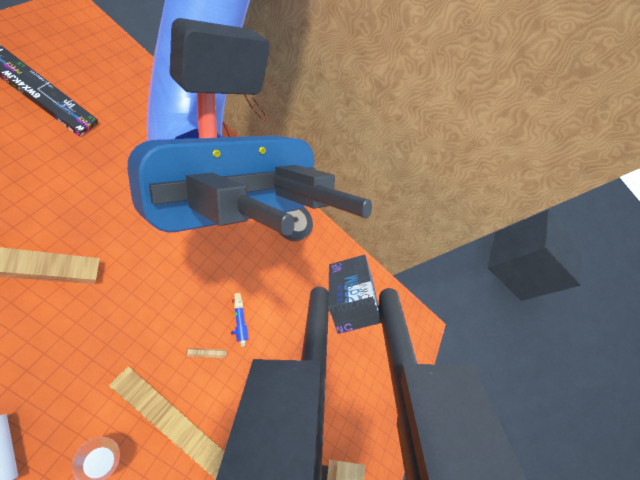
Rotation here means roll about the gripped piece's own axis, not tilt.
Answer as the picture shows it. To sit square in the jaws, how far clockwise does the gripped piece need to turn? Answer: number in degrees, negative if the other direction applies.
17.9
